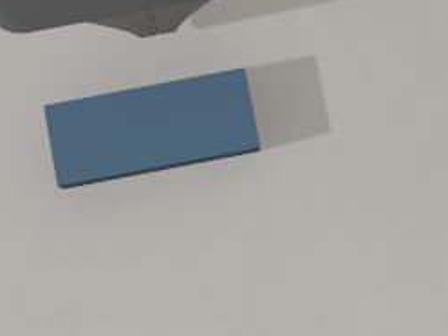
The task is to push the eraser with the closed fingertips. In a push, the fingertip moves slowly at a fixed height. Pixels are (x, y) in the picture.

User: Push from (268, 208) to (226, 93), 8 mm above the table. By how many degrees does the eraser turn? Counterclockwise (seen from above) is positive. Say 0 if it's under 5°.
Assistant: 34
